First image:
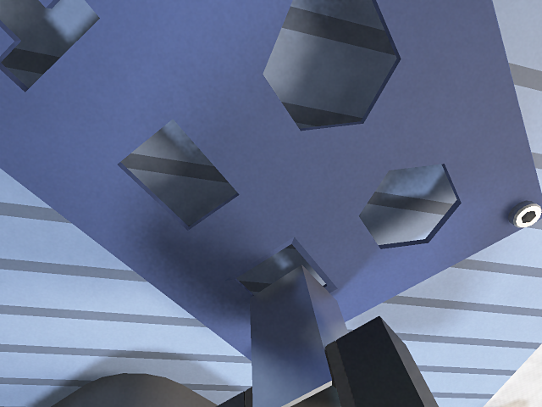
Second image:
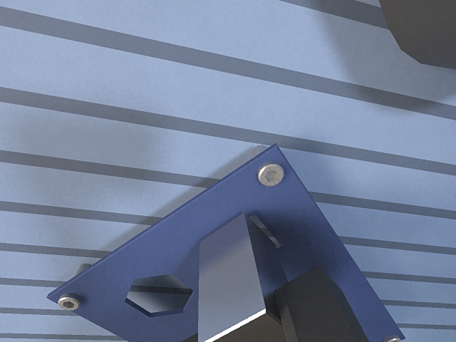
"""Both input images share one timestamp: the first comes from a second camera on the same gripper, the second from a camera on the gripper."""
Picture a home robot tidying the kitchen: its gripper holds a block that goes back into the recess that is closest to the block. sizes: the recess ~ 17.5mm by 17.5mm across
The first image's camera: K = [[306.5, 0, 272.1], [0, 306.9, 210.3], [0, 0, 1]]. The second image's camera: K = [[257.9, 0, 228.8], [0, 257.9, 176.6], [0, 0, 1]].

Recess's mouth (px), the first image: (282, 284)
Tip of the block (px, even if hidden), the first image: (293, 298)
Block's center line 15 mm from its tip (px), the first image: (304, 349)
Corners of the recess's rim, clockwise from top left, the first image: (234, 281), (292, 245), (328, 287), (274, 318)
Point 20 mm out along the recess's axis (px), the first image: (294, 354)
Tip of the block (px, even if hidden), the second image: (238, 242)
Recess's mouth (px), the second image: (246, 247)
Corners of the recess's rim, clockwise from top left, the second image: (207, 244), (254, 215), (283, 249), (239, 274)
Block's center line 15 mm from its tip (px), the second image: (245, 284)
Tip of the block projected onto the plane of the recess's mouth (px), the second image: (237, 239)
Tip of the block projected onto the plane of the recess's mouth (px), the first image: (293, 294)

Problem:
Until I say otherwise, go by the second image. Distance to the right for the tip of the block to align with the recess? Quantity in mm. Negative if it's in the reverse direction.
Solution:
+2.3

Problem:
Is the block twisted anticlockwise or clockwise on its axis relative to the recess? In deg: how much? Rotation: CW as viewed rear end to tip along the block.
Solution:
3 deg anticlockwise

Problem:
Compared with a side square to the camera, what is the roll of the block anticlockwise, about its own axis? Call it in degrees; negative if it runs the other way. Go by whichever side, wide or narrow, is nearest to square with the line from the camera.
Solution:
+30

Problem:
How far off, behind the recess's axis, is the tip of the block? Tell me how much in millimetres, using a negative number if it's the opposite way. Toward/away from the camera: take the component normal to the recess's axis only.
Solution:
-4.0

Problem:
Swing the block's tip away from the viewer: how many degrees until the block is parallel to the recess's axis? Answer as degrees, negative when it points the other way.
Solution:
0
